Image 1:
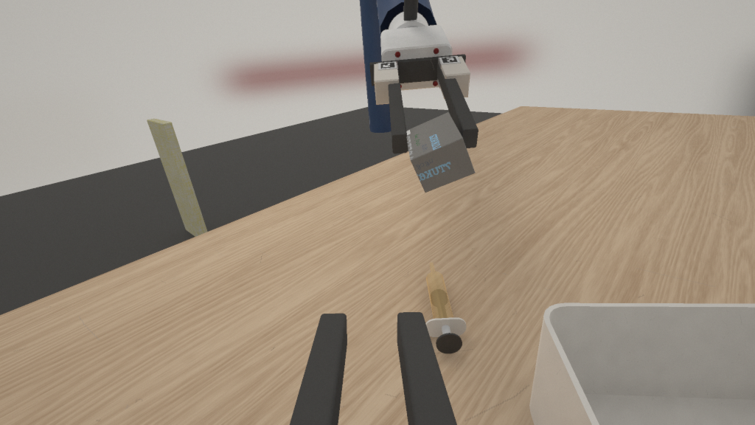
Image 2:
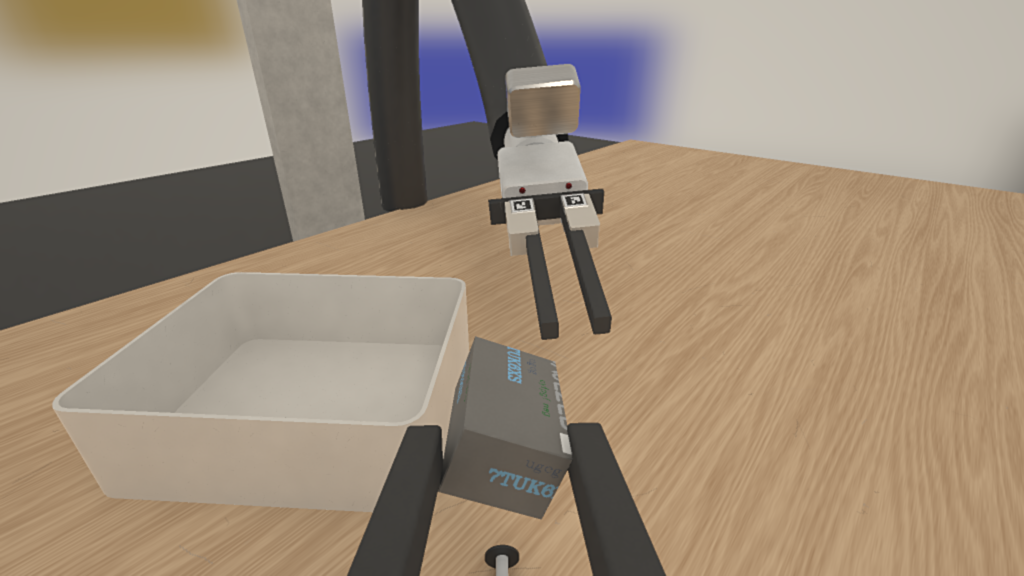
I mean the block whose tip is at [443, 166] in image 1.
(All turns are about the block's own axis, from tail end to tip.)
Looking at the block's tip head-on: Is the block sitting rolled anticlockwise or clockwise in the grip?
Anticlockwise

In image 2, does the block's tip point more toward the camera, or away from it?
Away

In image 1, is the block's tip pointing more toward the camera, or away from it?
Toward

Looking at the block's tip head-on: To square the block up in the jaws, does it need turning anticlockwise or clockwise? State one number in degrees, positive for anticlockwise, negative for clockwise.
-20.5
